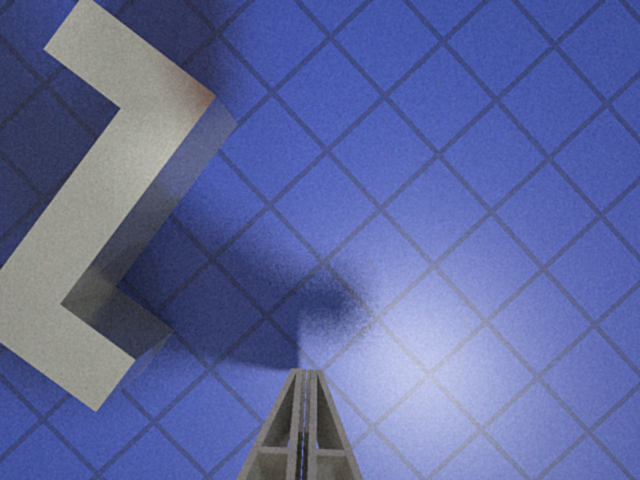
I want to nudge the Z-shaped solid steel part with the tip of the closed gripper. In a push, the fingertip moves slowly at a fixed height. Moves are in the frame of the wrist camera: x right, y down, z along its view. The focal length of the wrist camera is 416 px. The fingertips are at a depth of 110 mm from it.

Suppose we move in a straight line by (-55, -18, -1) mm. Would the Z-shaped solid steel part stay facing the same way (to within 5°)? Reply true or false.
false

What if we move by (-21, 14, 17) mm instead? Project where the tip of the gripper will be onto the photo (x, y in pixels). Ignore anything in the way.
(239, 420)
